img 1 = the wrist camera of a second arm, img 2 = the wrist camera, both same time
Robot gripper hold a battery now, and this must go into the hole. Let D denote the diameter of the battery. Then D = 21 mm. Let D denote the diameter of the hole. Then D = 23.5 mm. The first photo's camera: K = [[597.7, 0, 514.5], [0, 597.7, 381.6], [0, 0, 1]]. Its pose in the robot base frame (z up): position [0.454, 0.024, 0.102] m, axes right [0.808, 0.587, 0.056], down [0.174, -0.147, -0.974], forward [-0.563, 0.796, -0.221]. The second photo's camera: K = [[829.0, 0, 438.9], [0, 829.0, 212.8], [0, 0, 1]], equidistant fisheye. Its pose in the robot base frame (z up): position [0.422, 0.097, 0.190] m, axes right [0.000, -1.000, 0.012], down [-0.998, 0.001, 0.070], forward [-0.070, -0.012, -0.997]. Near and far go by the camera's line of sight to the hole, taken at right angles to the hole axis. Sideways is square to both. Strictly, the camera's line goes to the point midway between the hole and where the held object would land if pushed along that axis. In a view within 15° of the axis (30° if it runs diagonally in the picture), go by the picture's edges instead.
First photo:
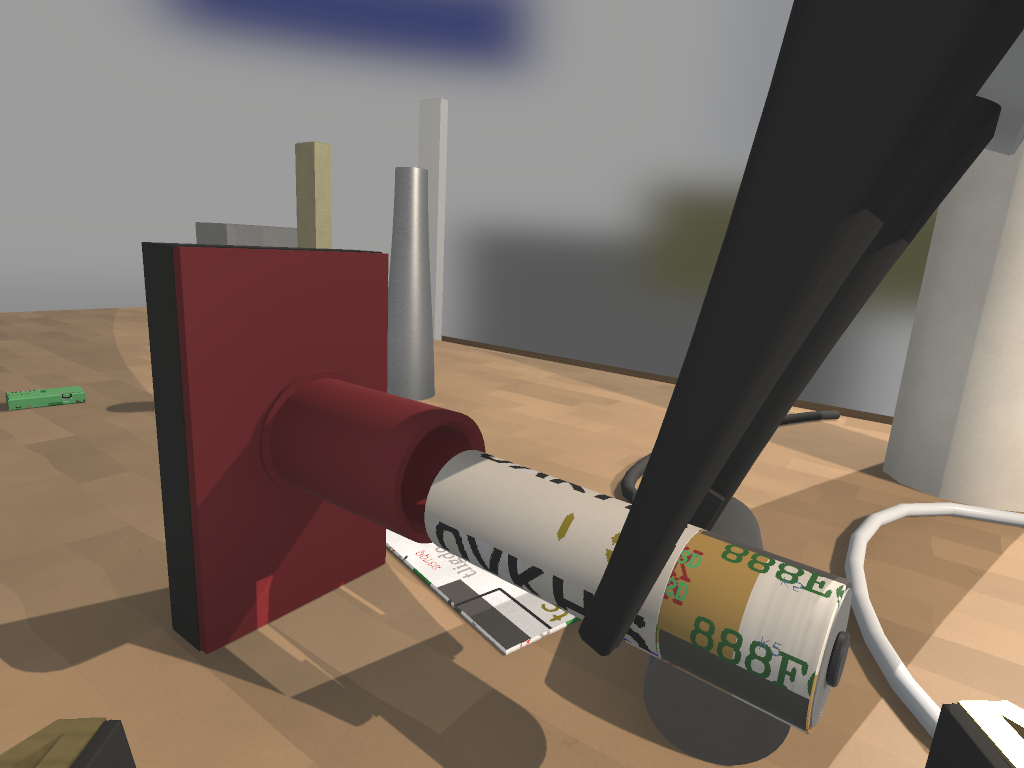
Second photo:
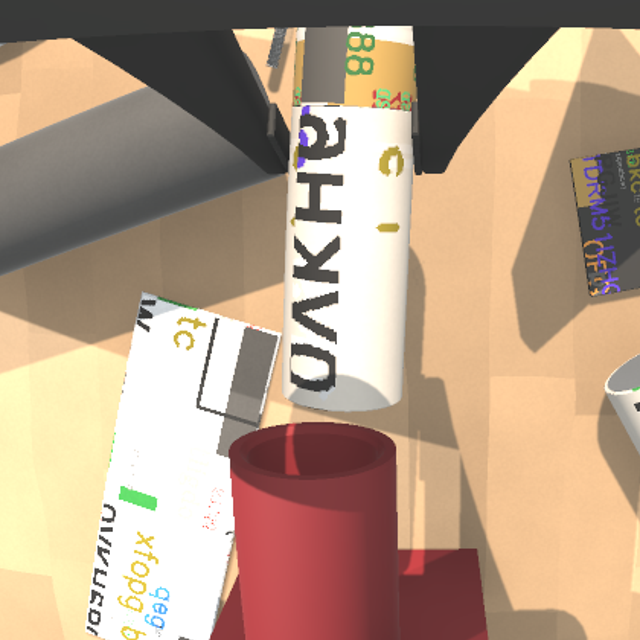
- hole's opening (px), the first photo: (443, 477)
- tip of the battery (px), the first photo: (461, 498)
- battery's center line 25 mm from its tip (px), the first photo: (560, 540)
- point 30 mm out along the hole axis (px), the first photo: (557, 518)
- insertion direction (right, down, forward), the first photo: [-0.81, -0.17, 0.56]
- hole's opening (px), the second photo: (312, 448)
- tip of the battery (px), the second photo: (341, 395)
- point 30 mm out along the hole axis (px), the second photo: (307, 282)
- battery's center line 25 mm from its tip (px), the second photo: (347, 253)
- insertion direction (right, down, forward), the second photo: [0.00, 1.00, 0.07]
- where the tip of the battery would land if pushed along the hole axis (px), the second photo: (343, 448)
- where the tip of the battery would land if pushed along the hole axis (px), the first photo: (426, 485)
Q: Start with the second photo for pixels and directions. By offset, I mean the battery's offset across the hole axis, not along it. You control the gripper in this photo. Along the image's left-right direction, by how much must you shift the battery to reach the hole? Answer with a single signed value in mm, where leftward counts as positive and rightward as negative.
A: +6 mm
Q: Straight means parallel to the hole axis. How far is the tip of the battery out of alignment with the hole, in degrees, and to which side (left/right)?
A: 3 degrees, left
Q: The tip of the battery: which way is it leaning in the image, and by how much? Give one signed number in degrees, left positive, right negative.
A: 3°
